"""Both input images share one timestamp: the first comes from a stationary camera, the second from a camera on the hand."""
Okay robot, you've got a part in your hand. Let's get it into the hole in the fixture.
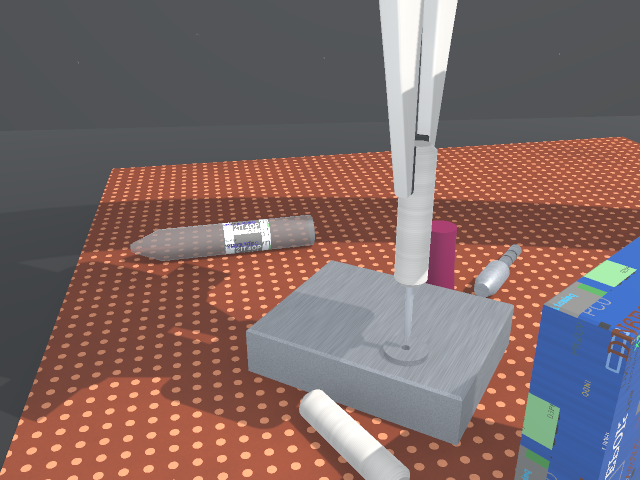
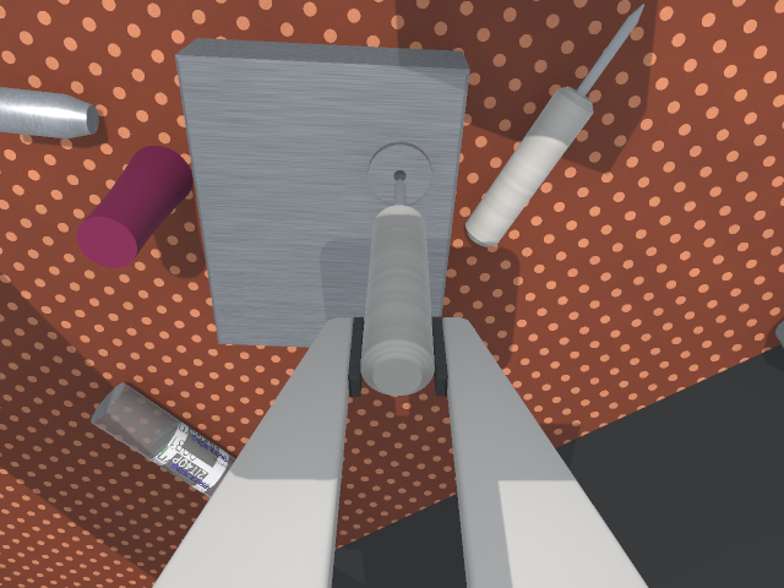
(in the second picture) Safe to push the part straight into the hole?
Yes. It's lined up and straight, so guide it straight in.
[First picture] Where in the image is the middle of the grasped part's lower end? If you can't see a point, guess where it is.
(406, 342)
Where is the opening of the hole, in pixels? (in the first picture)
(405, 347)
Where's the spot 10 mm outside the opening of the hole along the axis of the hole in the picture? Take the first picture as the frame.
(407, 324)
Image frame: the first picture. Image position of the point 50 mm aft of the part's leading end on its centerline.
(414, 215)
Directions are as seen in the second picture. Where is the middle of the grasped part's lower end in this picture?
(399, 179)
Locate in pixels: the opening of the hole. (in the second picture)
(399, 176)
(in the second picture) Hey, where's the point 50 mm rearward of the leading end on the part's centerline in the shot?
(398, 288)
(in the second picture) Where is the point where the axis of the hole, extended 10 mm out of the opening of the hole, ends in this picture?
(400, 192)
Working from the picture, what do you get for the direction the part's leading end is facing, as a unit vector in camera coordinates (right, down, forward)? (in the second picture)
[0.02, -0.56, 0.83]
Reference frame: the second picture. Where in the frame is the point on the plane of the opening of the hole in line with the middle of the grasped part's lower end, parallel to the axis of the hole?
(399, 175)
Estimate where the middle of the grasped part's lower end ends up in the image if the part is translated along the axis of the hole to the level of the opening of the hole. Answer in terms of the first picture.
(406, 347)
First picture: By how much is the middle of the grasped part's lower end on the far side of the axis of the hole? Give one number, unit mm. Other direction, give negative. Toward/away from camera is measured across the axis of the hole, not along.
0
